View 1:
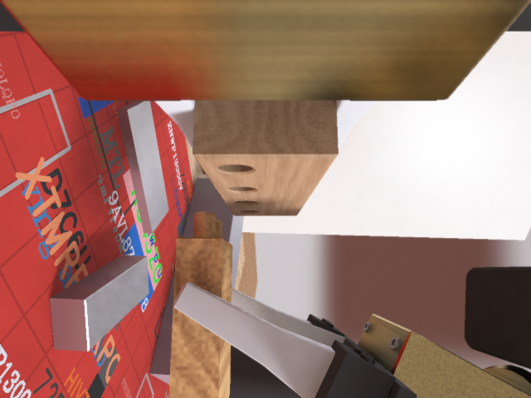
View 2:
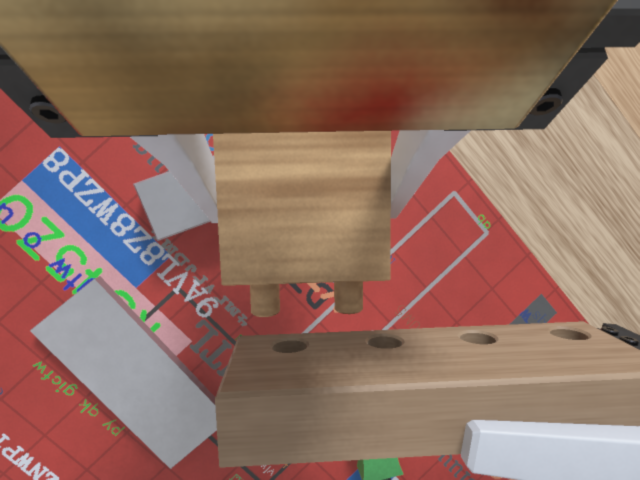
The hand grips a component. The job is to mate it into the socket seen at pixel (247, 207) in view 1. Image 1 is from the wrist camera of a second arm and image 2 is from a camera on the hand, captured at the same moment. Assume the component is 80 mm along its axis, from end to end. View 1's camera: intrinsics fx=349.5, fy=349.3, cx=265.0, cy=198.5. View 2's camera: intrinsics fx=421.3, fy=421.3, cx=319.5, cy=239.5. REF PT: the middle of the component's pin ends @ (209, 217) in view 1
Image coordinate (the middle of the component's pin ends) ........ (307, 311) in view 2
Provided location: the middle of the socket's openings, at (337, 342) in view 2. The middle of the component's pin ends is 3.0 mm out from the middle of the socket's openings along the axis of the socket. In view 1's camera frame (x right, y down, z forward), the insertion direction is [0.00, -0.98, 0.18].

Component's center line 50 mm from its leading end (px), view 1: (205, 336)
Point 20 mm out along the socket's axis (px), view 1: (247, 255)
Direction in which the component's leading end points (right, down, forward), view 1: [0.00, -0.98, 0.18]
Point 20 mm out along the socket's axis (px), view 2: (336, 266)
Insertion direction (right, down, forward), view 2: [0.02, 0.99, 0.15]
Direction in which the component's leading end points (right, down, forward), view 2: [0.02, 0.99, 0.15]
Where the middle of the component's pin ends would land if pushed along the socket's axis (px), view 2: (307, 321)
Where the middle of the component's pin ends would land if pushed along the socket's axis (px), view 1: (209, 210)

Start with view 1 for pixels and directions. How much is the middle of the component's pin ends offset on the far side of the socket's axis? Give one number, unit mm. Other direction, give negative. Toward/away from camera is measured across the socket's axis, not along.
+9

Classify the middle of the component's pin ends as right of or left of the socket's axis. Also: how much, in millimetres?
Left, 16 mm

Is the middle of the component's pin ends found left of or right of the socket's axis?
Left

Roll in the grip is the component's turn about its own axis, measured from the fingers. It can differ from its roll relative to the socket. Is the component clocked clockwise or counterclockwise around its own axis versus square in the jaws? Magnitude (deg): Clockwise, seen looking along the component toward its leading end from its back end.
0°

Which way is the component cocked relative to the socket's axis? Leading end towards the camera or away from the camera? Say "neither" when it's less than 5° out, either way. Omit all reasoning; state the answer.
neither

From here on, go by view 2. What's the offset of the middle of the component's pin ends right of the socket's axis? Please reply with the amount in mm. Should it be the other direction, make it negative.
-8

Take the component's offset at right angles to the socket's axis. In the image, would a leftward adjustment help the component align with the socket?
No
